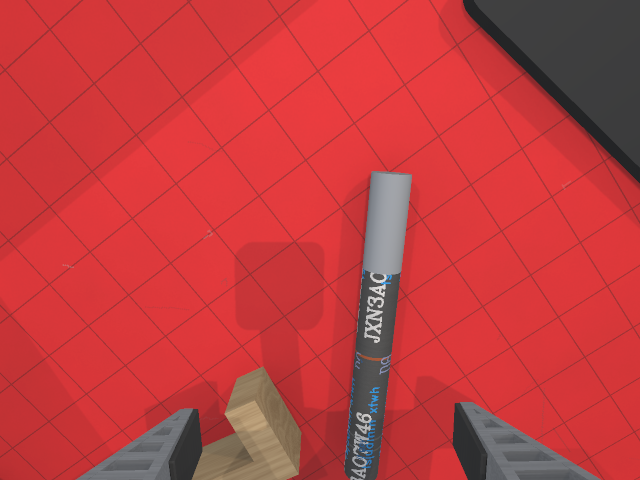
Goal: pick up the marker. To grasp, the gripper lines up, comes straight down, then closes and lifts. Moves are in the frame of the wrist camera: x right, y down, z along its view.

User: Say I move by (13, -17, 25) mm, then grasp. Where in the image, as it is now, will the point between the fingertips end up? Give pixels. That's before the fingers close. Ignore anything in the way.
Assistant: (357, 359)

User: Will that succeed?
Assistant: No.
